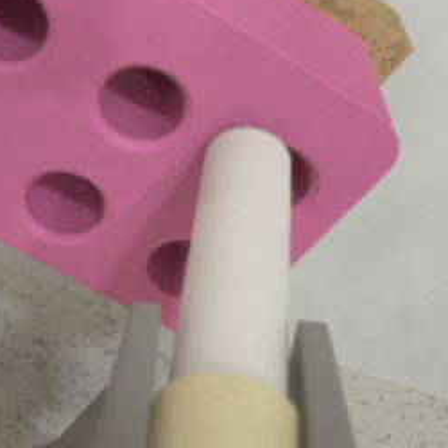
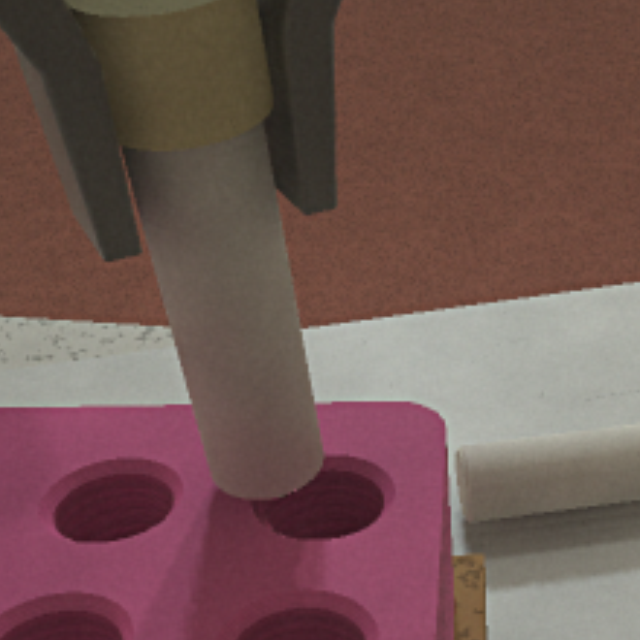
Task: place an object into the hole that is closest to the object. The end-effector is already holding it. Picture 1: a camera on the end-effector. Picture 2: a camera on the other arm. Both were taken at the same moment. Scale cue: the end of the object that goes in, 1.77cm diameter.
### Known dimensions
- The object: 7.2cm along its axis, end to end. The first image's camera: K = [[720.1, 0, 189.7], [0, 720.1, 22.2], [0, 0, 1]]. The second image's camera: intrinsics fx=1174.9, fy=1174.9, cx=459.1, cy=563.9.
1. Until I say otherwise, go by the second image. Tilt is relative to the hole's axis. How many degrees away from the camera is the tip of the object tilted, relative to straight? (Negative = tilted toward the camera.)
5°
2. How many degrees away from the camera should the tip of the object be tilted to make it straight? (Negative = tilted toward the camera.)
-5°
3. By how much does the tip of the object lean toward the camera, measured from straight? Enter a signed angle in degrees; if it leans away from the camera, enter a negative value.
-5°
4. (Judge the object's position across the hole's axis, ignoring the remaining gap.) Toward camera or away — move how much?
6 mm toward the camera.
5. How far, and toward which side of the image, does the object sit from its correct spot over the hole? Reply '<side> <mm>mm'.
left 8mm
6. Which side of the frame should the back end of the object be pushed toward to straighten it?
Right
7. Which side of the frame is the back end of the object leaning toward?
Left
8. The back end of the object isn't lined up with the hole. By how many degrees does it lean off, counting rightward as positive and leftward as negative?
-3°
